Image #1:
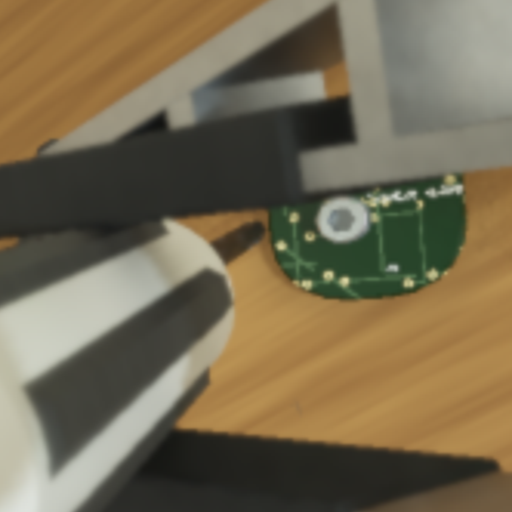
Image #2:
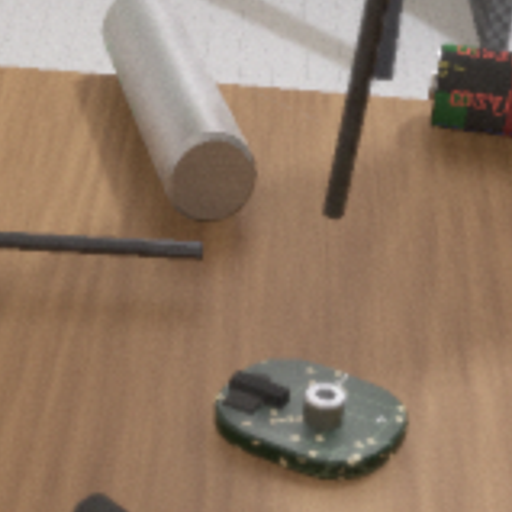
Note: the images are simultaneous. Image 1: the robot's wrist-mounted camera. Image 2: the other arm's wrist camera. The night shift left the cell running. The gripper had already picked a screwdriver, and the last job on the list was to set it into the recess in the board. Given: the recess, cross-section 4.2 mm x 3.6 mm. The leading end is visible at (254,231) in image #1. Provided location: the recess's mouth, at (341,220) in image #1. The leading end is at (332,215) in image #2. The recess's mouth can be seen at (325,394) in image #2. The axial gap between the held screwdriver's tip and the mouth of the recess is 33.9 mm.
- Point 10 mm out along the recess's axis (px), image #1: (328,221)
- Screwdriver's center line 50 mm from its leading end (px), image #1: (198,266)
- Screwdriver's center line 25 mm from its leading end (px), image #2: (368,42)
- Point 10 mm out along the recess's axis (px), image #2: (331,341)
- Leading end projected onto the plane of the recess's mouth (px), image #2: (312,408)
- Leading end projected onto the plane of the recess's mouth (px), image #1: (305,224)

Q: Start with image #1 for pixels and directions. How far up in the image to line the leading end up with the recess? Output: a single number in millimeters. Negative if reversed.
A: 0.8

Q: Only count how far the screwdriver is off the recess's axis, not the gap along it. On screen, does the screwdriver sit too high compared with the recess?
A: No

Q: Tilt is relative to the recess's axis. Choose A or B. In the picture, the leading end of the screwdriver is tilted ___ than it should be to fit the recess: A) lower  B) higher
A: B

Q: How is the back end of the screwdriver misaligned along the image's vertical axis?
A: Tilted down

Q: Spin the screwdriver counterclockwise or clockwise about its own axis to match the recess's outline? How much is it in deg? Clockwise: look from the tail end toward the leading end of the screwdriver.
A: Hard to tell from this view: probably between 10 degrees clockwise and 25 degrees counterclockwise. I'd look again from closer, or from another side.

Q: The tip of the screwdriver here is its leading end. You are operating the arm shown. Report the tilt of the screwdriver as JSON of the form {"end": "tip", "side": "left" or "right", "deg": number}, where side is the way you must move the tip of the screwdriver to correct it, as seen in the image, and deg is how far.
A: {"end": "tip", "side": "right", "deg": 6}

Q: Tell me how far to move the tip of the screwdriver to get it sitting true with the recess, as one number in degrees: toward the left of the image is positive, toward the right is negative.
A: -6°

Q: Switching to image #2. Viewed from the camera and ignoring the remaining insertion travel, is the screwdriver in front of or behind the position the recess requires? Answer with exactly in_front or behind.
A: in_front

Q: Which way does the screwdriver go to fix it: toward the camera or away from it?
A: Away from the camera, 4.7 mm.

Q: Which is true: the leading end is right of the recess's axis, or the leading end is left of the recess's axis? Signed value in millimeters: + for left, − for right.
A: 1.9

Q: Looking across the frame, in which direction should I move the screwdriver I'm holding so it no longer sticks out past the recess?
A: To the right.
